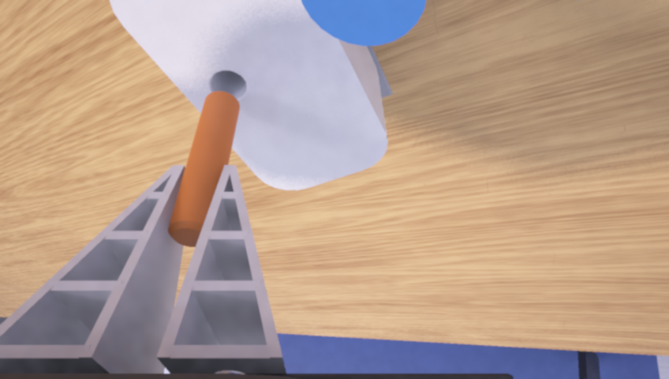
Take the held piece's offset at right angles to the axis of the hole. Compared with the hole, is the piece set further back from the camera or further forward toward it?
Further back
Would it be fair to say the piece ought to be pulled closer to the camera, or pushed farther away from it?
pulled
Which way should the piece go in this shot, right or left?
It should go right.
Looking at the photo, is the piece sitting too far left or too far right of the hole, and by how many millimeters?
Too far left, 0.6 mm
